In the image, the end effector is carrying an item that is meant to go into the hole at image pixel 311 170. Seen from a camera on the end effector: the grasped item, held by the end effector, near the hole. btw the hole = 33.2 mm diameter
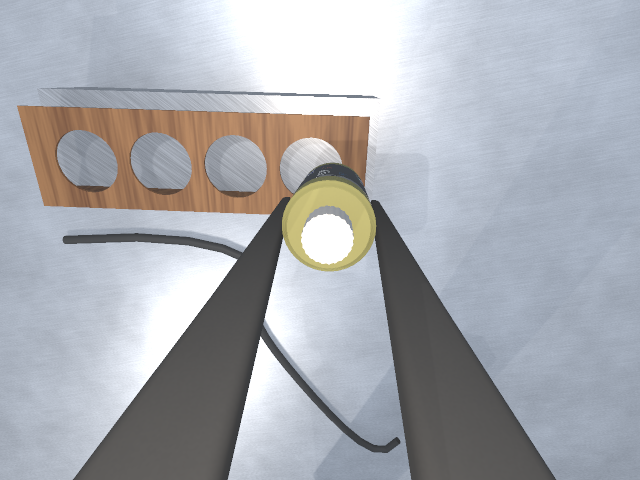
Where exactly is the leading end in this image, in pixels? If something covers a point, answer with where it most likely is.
(332, 194)
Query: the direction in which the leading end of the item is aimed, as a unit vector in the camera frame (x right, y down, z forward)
[0.05, -0.29, 0.96]
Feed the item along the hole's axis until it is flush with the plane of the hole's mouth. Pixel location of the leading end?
(332, 186)
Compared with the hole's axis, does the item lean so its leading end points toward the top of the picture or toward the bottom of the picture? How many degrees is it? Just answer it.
6° down
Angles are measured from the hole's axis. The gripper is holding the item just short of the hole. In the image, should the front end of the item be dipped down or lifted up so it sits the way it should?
up
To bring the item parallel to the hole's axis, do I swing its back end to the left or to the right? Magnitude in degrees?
1° right
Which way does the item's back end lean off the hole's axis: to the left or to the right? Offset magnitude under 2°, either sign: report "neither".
neither
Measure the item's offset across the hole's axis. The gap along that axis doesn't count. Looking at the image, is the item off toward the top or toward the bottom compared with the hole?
It's off toward the bottom of the image.
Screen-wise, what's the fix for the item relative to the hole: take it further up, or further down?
Take it further up on the screen.
